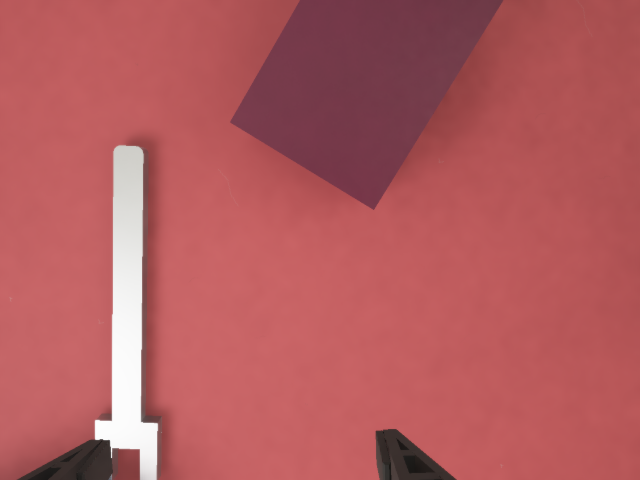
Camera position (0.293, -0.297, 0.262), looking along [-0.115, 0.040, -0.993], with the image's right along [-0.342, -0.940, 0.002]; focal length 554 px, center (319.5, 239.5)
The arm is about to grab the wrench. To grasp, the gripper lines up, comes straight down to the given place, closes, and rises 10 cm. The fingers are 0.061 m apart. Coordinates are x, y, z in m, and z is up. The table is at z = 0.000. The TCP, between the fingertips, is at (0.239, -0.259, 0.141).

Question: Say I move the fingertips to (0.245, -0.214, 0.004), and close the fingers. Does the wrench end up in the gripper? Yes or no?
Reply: No

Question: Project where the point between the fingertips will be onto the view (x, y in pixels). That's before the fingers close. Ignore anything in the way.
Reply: (191, 327)

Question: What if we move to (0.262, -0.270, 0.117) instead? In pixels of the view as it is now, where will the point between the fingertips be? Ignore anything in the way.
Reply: (265, 318)

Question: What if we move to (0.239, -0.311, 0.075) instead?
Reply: (410, 307)

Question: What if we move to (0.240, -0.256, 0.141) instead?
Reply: (232, 450)

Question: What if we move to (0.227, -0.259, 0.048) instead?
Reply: (286, 363)

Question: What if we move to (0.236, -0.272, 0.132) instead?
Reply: (303, 428)

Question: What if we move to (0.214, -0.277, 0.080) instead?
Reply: (345, 411)
